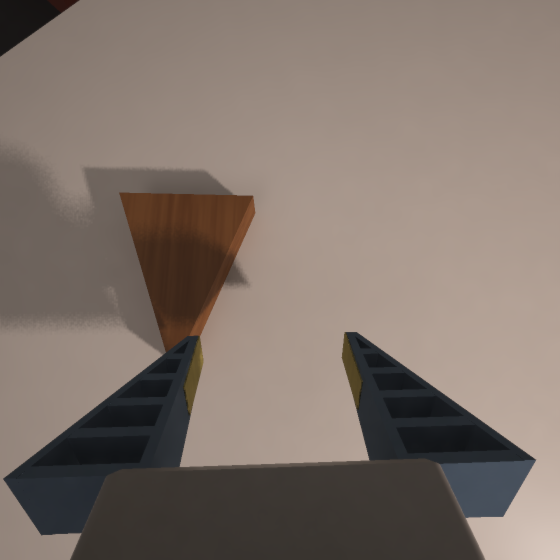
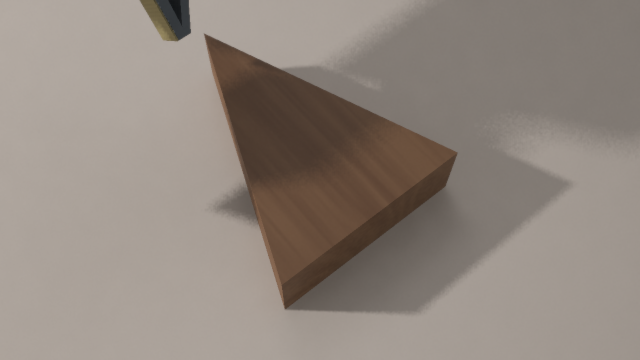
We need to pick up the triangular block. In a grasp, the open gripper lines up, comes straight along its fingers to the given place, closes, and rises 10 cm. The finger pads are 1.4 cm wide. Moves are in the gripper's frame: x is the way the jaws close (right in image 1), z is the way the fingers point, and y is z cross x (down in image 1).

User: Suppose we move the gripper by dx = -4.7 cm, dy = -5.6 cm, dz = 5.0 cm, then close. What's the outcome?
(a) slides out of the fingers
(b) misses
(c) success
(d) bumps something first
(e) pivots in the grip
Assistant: b
